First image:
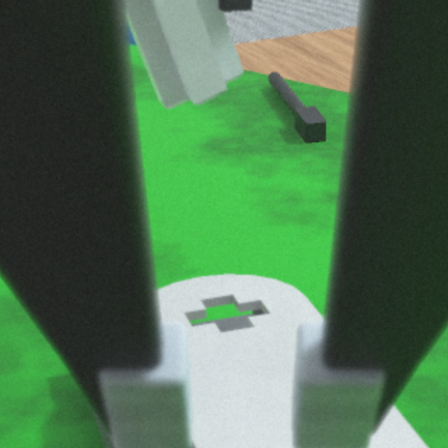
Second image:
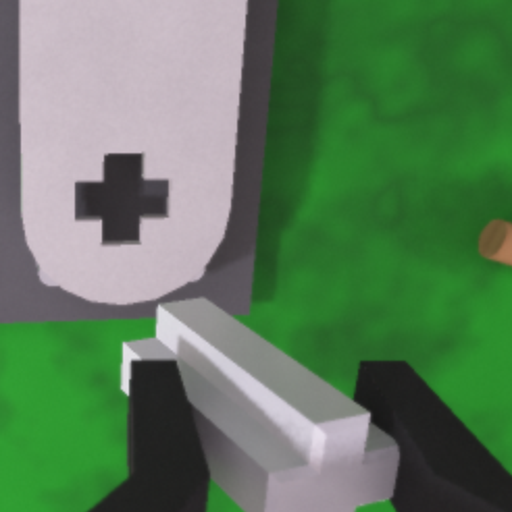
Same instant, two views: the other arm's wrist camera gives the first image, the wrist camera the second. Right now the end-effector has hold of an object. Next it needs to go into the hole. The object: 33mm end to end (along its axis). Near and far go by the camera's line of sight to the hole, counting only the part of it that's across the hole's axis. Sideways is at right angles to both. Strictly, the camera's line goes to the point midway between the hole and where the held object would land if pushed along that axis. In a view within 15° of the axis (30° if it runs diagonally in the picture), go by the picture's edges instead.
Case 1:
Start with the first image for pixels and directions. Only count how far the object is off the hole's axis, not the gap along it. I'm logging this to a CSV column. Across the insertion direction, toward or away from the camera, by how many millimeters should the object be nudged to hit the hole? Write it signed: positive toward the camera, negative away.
7.9
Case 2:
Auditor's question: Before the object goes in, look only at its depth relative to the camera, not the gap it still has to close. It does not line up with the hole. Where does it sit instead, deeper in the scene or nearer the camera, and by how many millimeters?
Deeper in the scene, 7.9 mm
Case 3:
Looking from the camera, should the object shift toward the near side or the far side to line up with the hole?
Near side
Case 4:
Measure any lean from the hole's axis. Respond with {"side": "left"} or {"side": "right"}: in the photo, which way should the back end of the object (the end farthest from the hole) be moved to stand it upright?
{"side": "right"}
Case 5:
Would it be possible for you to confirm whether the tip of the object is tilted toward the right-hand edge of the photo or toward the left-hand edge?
It is tilted toward the right-hand edge.
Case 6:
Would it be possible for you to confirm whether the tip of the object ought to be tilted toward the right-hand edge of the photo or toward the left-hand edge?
It ought to be tilted toward the left-hand edge.
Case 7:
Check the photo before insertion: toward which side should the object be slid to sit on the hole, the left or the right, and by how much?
The right, 2.0 mm
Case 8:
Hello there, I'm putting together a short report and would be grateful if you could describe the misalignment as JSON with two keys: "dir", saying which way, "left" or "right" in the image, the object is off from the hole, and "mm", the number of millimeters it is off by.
{"dir": "left", "mm": 2.0}
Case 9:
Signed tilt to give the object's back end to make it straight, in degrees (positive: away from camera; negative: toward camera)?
+4.0°
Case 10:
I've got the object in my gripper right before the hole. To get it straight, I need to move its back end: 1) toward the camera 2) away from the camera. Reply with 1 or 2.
2
